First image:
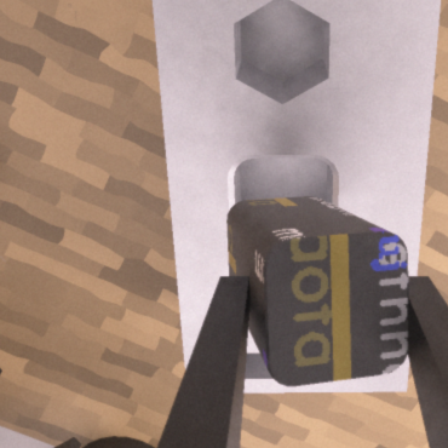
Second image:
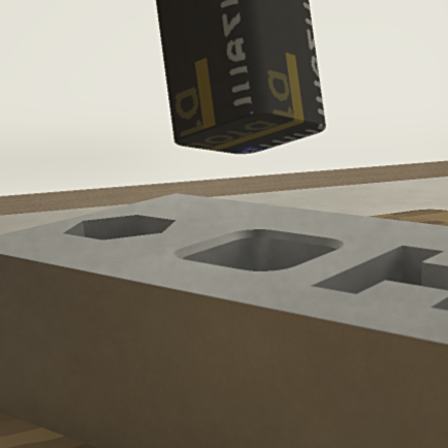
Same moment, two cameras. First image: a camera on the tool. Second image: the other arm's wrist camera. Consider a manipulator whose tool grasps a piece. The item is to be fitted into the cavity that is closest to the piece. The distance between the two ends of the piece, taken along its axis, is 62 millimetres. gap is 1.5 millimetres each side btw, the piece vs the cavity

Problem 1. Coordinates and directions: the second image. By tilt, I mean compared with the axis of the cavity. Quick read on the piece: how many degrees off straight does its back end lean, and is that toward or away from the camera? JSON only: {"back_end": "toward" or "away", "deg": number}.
{"back_end": "away", "deg": 21}

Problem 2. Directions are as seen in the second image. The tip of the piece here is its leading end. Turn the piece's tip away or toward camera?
away

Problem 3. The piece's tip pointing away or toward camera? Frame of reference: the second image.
toward

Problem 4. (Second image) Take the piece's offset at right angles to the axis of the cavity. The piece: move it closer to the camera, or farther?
Farther

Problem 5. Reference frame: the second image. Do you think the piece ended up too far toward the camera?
Yes

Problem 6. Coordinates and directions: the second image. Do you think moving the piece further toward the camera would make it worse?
Yes

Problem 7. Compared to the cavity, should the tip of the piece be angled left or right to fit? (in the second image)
Left.

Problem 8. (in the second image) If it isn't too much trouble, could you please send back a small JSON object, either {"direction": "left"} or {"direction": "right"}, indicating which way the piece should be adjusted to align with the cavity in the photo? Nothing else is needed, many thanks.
{"direction": "right"}

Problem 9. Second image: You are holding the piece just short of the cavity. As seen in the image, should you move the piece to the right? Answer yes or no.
Yes

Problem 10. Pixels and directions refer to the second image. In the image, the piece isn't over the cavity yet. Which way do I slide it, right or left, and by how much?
Right, 0.8 mm
